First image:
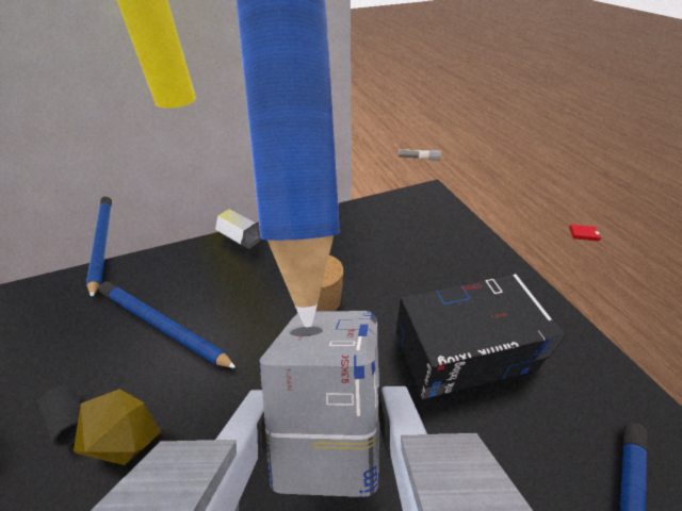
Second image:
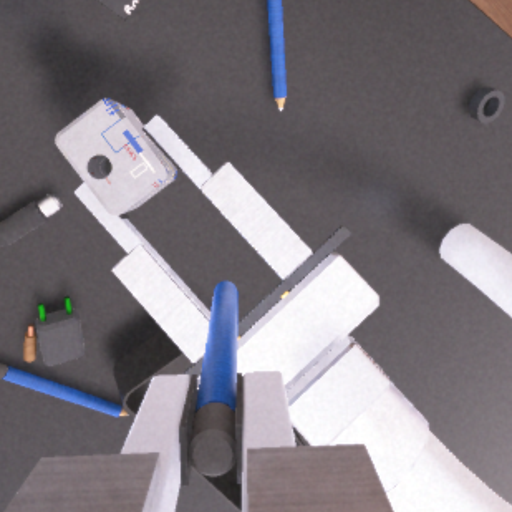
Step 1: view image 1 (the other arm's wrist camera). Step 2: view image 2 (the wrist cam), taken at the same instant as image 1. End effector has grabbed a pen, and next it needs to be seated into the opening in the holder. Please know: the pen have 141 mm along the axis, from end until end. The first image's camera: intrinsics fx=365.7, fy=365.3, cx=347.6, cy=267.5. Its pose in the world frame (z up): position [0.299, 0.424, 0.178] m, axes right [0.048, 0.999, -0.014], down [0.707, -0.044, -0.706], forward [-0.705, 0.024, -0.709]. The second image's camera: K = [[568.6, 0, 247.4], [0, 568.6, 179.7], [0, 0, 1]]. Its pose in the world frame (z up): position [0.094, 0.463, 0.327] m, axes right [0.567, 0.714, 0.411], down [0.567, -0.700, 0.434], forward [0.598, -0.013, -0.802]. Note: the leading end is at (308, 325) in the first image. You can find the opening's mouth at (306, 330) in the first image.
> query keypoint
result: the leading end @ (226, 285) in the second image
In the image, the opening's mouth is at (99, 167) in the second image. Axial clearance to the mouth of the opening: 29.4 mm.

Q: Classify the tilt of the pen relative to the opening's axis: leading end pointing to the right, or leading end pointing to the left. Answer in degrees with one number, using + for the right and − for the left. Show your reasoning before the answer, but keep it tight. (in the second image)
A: Leading end at (226, 285)
50 mm back along its center line: (223, 319)
If it were straight, that would be at (222, 314)
The difference has a component of 1.6 px to the right
At about 2.74 px/mm, that's 1.6 / 2.74 = 0.6 mm
Its tail end leans asin(0.6 / 50) = 1° that way, so its leading end points to the left
So: -1
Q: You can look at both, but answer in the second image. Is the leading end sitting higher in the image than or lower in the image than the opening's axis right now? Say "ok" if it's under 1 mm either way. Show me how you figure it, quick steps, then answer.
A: Leading end at (226, 285), opening at (99, 167)
Gap along the axis ≈ 29.4 mm
Pushed straight in, it lands at (228, 273)
Its miss has a component of 106.1 px toward the bottom of the picture
Scale that way ≈ 1.99 px/mm
Offset = 106.1 / 1.99 = 53.3 mm
So: lower
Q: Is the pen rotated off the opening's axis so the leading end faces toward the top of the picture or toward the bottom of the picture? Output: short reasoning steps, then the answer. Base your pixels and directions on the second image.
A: Leading end at (226, 285)
50 mm back along its center line: (223, 319)
If it were straight, that would be at (222, 314)
The difference has a component of 4.8 px toward the bottom of the picture
At about 2.73 px/mm, that's 4.8 / 2.73 = 1.8 mm
Its tail end leans asin(1.8 / 50) = 2° that way, so its leading end points toward the top of the picture
So: up
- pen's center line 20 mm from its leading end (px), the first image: (295, 173)
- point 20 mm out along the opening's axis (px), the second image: (88, 167)
